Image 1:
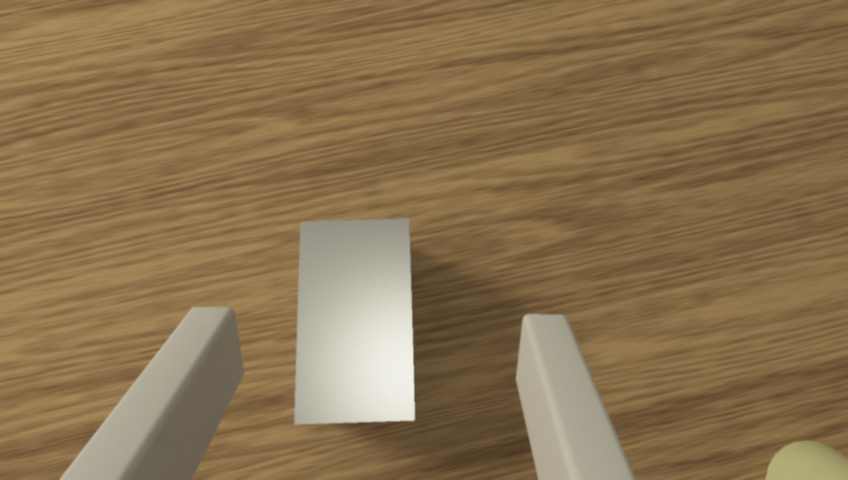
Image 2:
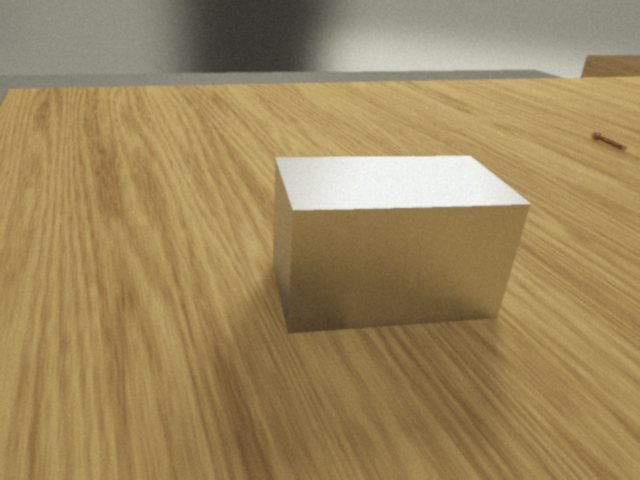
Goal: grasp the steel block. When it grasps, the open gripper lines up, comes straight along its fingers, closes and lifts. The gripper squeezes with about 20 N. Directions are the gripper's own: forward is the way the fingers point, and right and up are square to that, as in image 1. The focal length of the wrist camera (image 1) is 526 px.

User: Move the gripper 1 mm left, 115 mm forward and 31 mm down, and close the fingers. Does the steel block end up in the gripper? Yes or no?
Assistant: No

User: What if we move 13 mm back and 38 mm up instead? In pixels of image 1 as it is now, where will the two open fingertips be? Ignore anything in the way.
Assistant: [190, 206] and [549, 213]

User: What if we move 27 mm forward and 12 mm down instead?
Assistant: [277, 319] and [500, 324]

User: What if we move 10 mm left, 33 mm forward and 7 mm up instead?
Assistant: [242, 250] and [468, 255]
